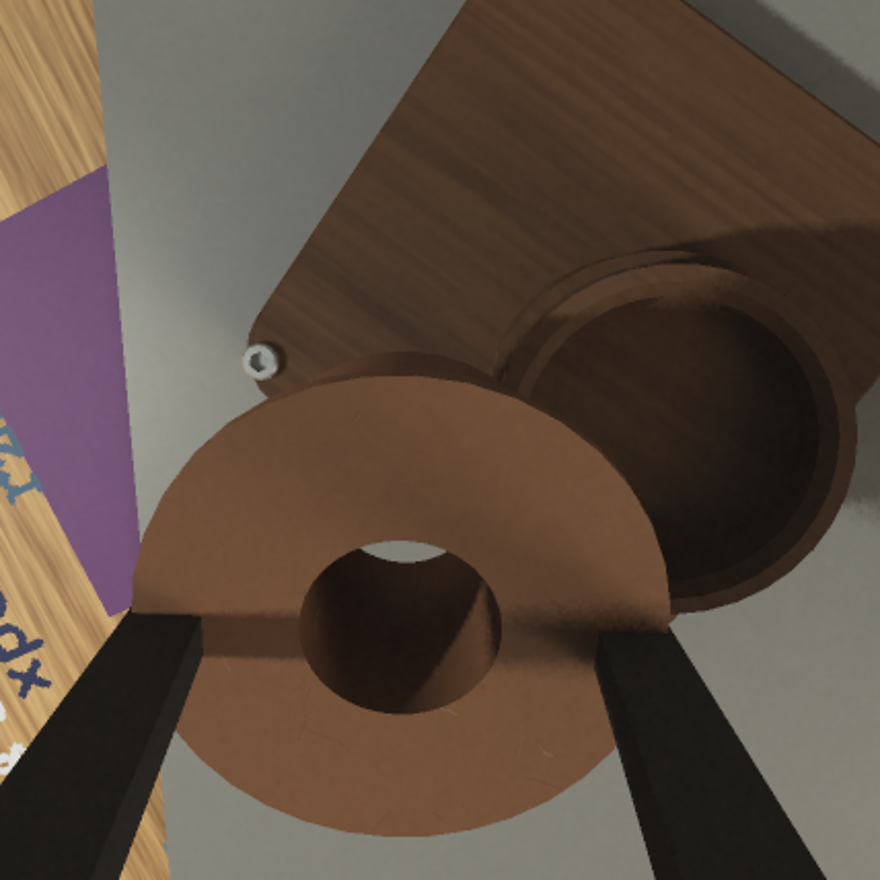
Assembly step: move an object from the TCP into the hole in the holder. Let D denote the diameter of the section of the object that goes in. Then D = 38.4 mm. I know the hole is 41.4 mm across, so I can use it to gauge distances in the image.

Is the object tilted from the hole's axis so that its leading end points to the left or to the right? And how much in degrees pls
left, 6°

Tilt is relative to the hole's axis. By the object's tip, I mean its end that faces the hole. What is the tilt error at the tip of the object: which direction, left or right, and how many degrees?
Left, 6°

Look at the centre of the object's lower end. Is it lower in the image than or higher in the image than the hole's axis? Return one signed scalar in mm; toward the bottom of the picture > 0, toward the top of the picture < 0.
4.4

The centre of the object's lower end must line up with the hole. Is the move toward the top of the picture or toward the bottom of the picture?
up

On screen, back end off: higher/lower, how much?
Lower, 11°

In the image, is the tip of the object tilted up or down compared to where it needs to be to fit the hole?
up

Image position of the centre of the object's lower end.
[405, 495]

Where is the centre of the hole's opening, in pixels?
[670, 444]

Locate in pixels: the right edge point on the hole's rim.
[823, 448]

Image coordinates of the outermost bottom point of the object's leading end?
[406, 622]

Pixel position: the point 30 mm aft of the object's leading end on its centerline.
[400, 626]

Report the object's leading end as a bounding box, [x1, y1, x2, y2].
[257, 352, 554, 622]

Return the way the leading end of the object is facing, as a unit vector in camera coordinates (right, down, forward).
[0.01, -0.36, 0.93]

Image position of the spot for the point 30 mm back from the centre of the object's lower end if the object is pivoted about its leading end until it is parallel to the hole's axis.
[368, 571]

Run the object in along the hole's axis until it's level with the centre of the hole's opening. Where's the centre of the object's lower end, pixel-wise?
[418, 469]

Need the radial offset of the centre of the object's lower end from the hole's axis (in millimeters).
35.9 mm
